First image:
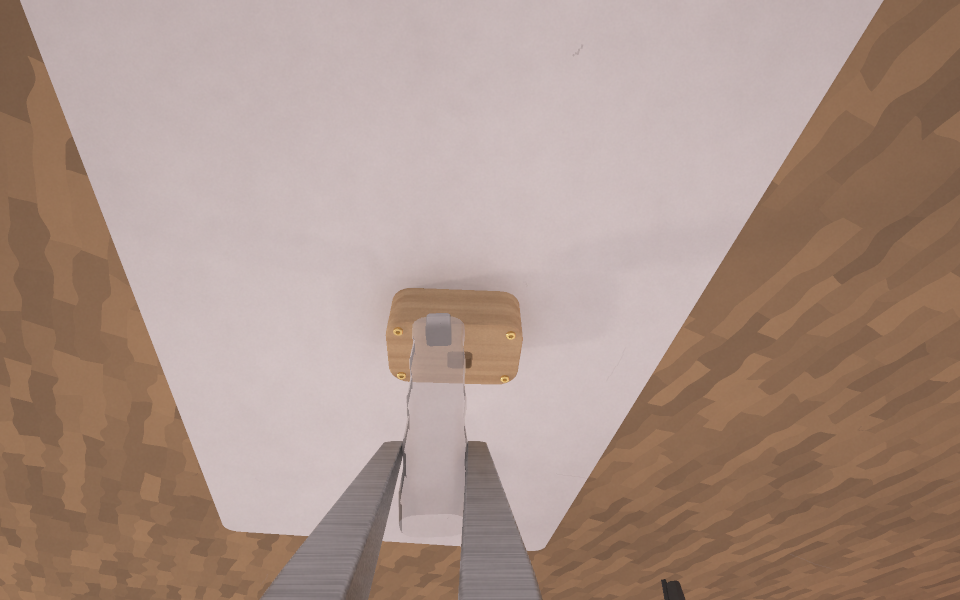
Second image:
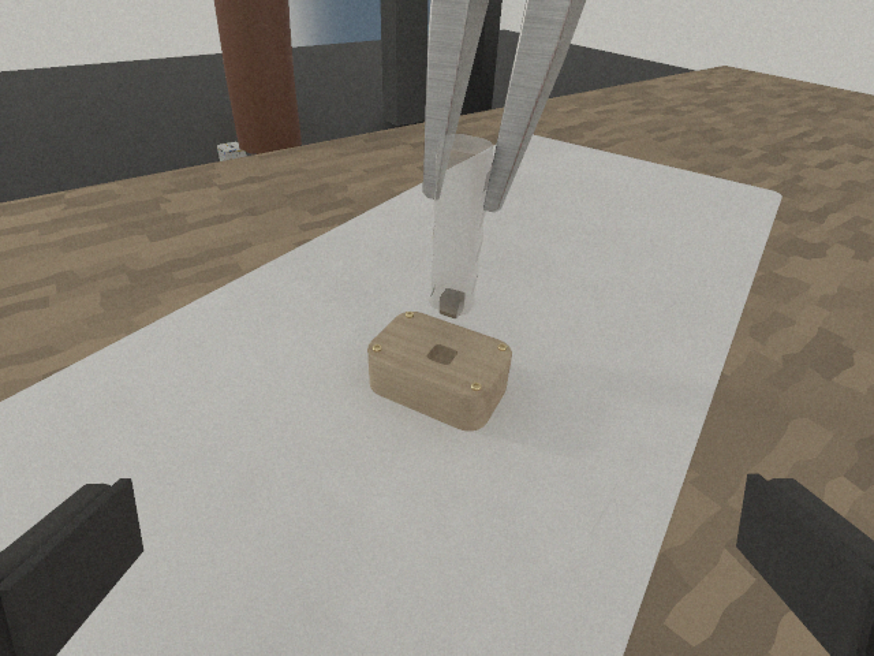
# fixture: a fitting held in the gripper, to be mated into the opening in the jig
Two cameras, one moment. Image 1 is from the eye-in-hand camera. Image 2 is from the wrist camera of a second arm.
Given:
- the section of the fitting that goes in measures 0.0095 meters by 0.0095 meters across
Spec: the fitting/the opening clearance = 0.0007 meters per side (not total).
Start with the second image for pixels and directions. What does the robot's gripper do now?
Tilt the fitting's rear end 4° to the far side, pivoting on its leading end. Twist it 3° clockwise, as seen from its rear end. Shift the fitting 3 mm left and 27 mm to the near side. Then guide it straight in.
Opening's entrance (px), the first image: (459, 360)
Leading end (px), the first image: (439, 321)
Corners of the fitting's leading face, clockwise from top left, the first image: (426, 313), (450, 312), (451, 328), (428, 329)
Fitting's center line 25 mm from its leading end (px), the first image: (437, 372)
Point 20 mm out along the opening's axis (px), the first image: (458, 397)
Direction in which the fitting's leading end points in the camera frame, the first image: [-0.04, -0.69, 0.72]
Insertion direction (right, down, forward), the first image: [-0.01, -0.65, 0.76]
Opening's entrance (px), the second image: (442, 354)
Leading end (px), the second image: (451, 310)
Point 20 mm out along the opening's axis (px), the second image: (444, 316)
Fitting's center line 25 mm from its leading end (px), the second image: (455, 265)
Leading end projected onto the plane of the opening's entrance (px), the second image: (450, 316)
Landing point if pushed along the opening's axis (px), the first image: (439, 315)

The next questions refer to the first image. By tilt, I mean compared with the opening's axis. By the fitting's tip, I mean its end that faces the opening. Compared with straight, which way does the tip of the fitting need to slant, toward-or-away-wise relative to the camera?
Away from the camera
